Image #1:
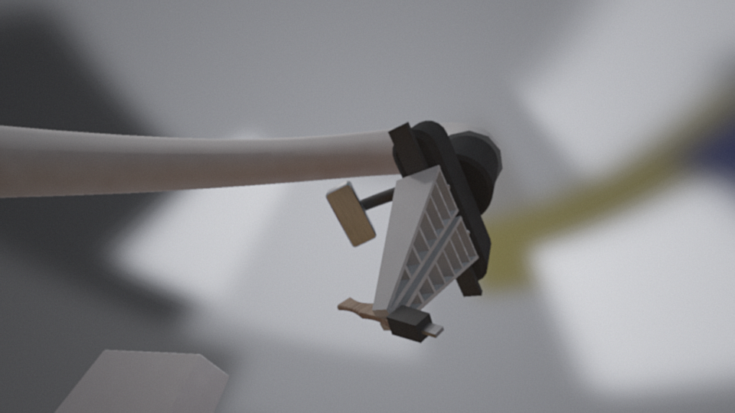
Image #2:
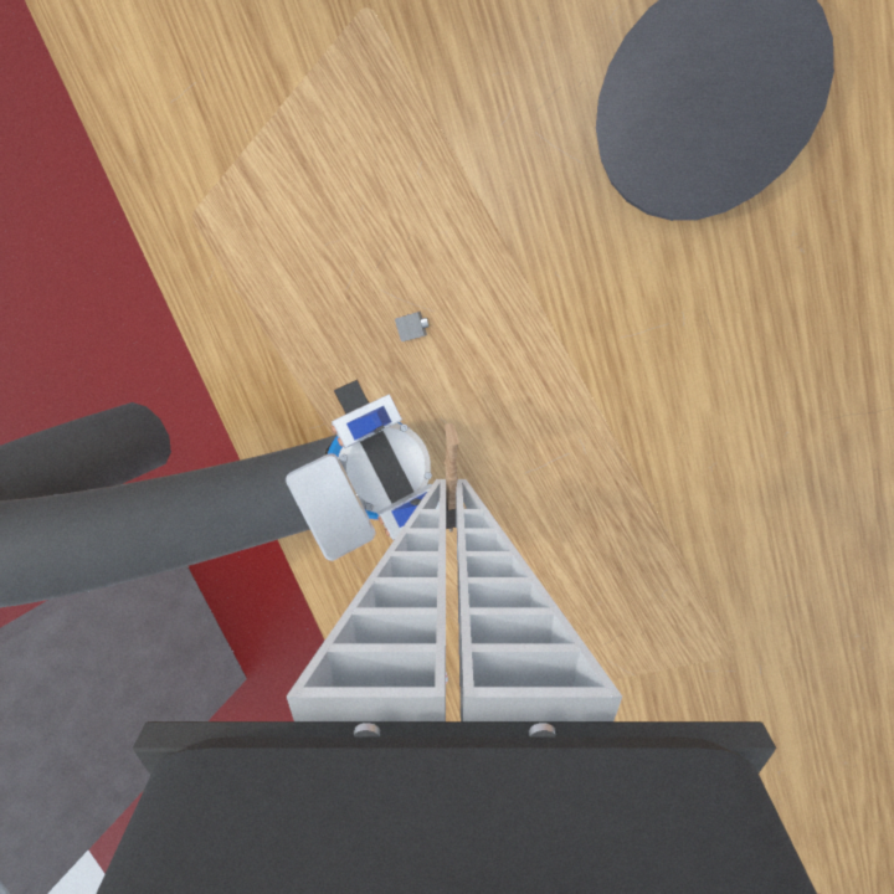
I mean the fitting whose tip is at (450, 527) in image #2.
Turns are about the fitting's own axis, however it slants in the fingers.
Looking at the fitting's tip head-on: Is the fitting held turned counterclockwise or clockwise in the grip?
clockwise
